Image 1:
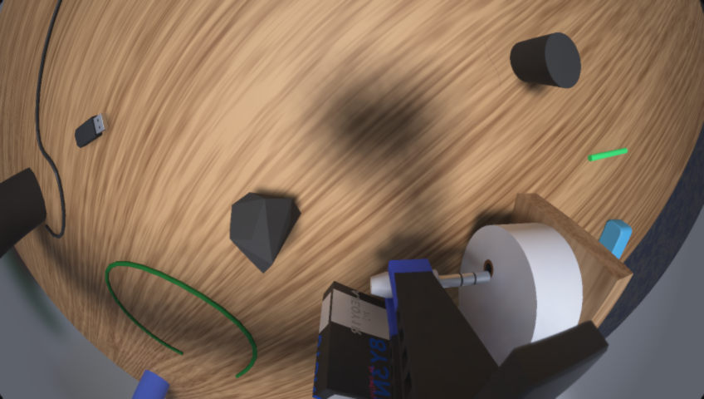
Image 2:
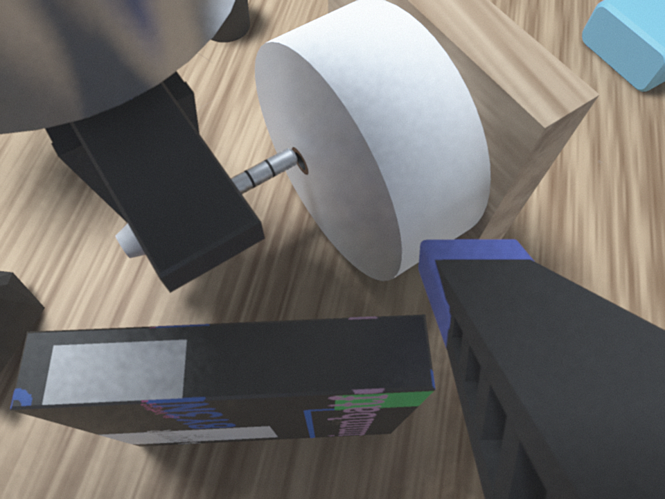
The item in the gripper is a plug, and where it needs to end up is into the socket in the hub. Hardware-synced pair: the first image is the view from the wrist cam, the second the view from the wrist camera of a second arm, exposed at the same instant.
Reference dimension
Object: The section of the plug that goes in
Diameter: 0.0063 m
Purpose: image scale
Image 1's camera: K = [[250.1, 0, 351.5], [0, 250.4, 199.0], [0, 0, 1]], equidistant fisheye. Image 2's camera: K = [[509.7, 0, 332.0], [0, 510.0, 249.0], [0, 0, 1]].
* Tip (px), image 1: [488, 276]
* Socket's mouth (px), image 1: [488, 269]
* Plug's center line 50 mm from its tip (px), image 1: [394, 284]
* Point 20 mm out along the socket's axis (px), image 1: [455, 272]
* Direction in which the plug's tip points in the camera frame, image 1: [1.00, 0.00, 0.00]
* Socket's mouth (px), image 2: [300, 161]
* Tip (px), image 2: [293, 155]
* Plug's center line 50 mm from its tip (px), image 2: [156, 229]
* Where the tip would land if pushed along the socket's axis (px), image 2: [299, 152]
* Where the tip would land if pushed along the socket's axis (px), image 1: [492, 276]

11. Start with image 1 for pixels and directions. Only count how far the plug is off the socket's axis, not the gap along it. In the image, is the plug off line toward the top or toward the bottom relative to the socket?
Toward the bottom

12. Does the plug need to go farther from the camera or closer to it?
Farther from the camera, by 3.7 mm.

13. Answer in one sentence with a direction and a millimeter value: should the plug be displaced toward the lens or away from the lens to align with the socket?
It should be displaced 3.7 mm away from the lens.
